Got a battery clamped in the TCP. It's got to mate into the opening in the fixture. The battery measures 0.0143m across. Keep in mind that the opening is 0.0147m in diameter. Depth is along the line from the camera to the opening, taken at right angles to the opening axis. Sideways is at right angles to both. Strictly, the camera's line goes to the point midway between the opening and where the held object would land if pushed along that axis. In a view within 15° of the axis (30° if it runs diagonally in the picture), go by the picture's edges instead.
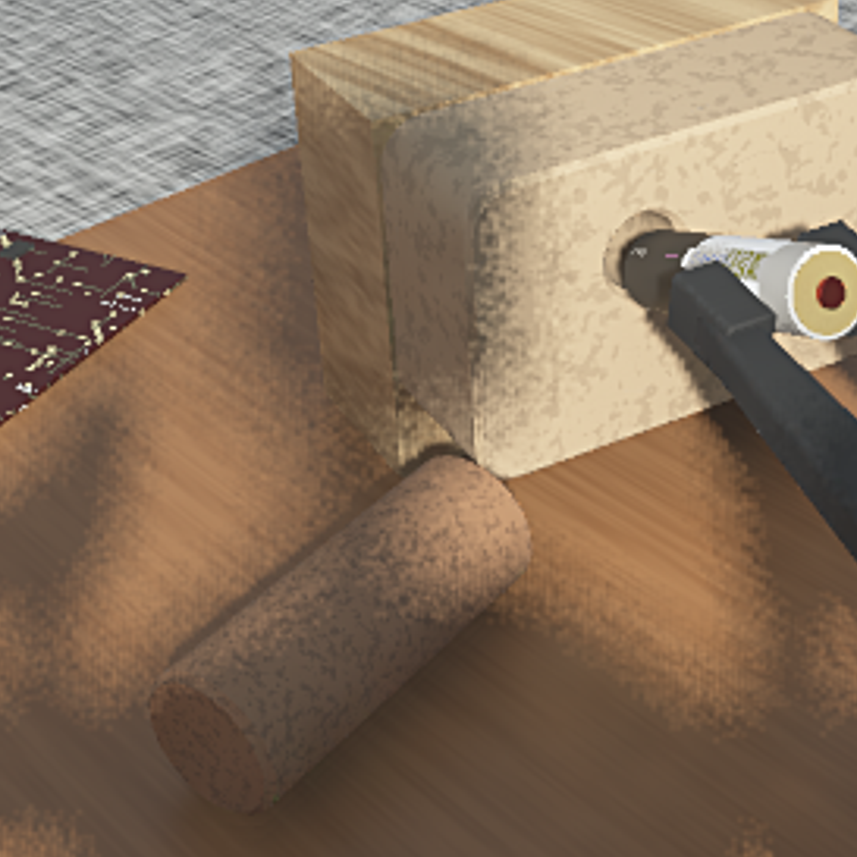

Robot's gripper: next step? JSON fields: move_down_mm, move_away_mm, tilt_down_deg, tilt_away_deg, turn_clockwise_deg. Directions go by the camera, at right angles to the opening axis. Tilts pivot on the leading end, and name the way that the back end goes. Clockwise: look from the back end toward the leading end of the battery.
{"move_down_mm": -0.8, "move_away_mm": -0.3, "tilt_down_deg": 15, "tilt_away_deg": 16, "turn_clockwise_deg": 0}
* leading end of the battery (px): x=659, y=270
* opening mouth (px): x=645, y=254
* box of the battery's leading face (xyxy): [623, 229, 694, 311]
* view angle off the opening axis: 43°
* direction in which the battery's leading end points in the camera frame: [-0.44, -0.08, 0.89]
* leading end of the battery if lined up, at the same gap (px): x=660, y=266
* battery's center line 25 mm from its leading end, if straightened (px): x=743, y=335
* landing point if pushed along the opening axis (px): x=643, y=258
